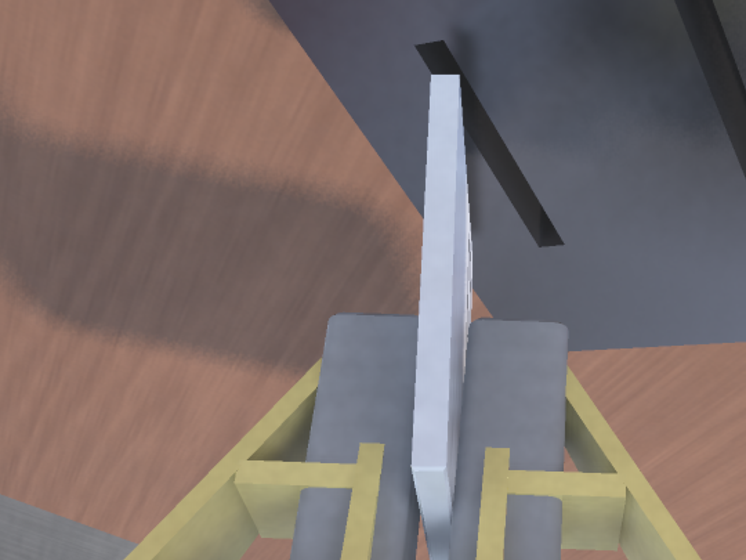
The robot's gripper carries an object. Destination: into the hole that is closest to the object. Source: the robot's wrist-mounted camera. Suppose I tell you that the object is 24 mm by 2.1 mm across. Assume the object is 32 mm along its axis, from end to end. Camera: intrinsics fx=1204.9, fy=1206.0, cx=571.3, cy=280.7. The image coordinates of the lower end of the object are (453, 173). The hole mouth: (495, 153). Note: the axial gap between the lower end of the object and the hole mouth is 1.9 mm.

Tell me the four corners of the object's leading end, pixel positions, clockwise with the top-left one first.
(431, 72), (459, 72), (472, 255), (449, 255)
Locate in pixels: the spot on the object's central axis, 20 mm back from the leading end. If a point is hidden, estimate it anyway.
(446, 387)
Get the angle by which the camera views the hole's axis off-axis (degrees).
49.9
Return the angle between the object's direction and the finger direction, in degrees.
3.1
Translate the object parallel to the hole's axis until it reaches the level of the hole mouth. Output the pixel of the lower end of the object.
(459, 156)
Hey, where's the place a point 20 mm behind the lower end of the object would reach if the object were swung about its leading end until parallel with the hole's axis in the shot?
(384, 376)
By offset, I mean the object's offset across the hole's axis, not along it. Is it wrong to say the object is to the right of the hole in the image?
Yes
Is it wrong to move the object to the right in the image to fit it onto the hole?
No
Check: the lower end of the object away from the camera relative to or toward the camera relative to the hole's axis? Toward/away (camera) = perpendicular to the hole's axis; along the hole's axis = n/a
away
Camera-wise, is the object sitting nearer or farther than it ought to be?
farther
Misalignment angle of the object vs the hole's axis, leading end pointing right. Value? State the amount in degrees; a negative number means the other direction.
-13.2
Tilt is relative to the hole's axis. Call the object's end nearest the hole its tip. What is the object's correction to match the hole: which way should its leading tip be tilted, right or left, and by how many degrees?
Right, 13.2 degrees
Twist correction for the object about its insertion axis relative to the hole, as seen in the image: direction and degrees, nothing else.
counterclockwise 23.9°
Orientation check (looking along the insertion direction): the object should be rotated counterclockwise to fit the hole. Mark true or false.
True
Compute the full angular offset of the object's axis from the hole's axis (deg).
13.2
